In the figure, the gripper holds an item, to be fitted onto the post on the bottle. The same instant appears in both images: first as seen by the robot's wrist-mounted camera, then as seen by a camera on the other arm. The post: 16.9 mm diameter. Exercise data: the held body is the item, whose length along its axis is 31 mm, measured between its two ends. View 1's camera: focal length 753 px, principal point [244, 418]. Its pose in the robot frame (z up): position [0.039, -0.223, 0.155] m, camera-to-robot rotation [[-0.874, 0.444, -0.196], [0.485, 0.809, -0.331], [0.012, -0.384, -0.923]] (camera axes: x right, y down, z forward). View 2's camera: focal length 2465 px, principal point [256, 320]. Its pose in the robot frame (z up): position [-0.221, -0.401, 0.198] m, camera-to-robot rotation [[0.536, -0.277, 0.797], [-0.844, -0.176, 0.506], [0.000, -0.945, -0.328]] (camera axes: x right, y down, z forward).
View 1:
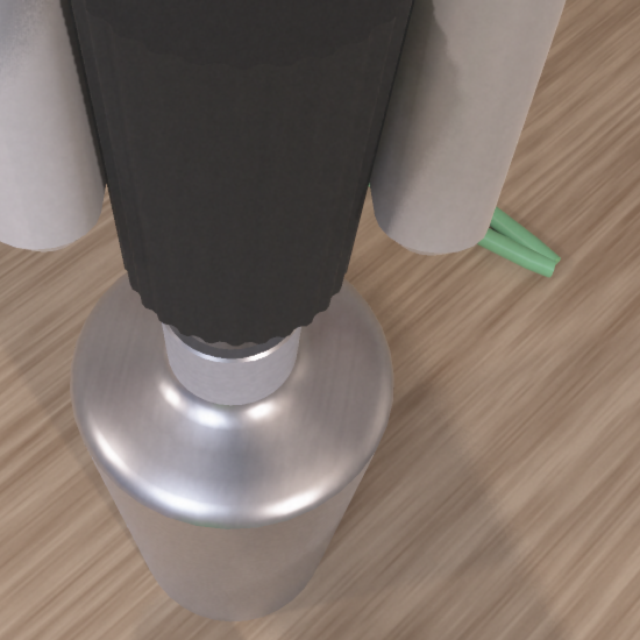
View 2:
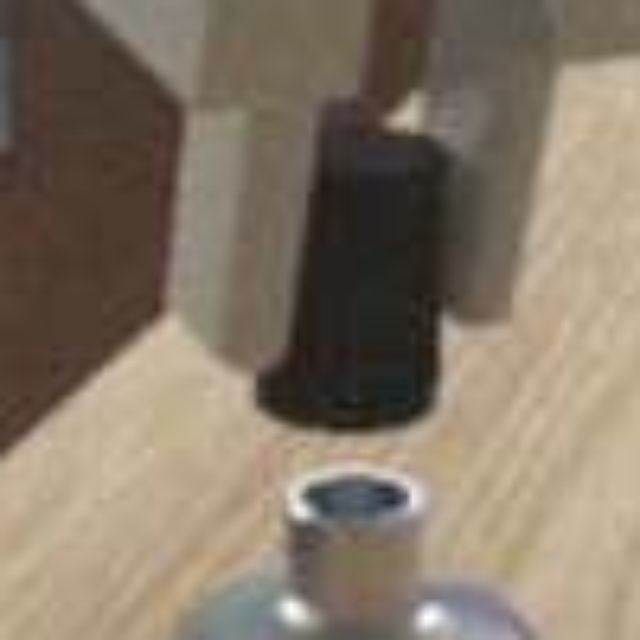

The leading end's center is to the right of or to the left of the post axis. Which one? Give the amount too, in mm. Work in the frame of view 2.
left, 1.4 mm
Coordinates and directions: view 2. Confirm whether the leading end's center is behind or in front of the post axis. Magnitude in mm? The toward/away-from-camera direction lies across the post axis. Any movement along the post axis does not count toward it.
behind, 1.3 mm
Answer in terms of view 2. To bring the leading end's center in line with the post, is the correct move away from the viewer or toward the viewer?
toward
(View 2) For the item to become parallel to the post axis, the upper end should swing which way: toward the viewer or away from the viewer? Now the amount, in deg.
away, 1°
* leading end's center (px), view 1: [236, 247]
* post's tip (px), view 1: [231, 296]
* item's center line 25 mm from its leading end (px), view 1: [240, 24]
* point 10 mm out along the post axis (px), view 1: [231, 243]
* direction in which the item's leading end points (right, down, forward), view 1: [-0.02, 0.40, 0.91]
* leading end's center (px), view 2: [345, 398]
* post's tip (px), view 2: [355, 495]
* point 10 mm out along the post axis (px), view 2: [356, 418]
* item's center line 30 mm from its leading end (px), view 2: [349, 158]
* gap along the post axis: 12.0 mm
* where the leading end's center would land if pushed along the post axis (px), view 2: [344, 491]
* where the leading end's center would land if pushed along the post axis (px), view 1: [236, 309]
